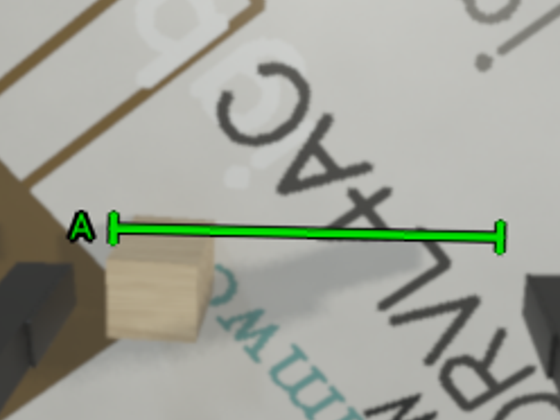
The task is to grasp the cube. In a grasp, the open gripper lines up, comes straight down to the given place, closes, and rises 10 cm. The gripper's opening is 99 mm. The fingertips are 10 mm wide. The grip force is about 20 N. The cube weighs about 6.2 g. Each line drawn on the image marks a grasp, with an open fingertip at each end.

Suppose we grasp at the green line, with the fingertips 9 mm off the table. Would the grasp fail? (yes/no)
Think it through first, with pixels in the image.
Open fingertips: (113, 228) and (500, 237)
Way in: clear.
The fingers overlap it by 12 mm from their tips.
They only catch its edge, so the first finger pushes it aside.
Answer: yes
